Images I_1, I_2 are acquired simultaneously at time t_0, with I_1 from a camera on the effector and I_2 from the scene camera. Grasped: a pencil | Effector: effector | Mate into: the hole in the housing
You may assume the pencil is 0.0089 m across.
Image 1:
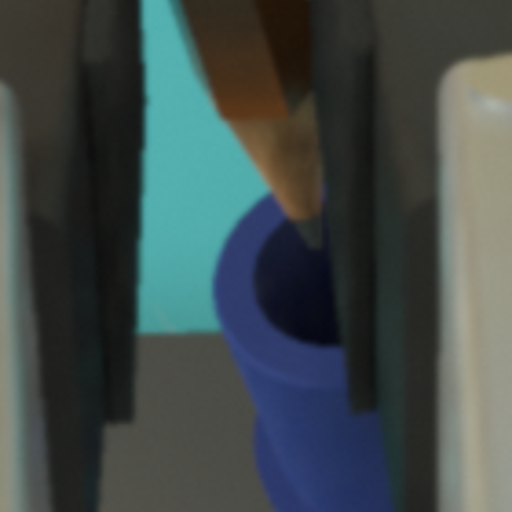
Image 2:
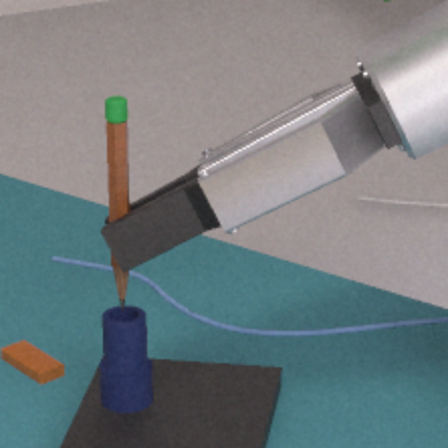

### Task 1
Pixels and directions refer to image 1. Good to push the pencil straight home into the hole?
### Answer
Yes. It's lined up and straight, so guide it straight in.
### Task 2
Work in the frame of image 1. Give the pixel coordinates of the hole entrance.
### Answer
(338, 270)
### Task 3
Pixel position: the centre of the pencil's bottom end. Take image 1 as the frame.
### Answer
(315, 243)
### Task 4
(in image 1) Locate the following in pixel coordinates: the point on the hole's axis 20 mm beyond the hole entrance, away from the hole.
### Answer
(283, 109)
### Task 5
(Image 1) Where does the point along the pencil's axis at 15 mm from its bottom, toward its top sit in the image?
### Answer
(277, 122)
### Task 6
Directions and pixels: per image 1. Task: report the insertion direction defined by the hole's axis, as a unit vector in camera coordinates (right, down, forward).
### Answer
[0.18, 0.58, 0.79]
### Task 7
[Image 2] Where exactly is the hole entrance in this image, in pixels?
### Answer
(124, 314)
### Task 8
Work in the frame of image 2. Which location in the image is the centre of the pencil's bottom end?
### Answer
(122, 309)
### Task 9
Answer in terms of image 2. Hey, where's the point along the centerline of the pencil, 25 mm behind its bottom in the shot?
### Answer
(120, 254)
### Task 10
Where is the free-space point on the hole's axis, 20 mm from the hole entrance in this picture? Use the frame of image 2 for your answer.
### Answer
(122, 271)
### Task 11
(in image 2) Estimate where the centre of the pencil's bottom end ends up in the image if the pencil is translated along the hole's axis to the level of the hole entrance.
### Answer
(122, 315)
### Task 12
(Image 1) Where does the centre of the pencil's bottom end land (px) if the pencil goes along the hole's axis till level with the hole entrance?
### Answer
(323, 266)
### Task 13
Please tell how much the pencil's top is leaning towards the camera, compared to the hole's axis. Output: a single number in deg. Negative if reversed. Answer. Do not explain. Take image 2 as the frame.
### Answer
-1.1
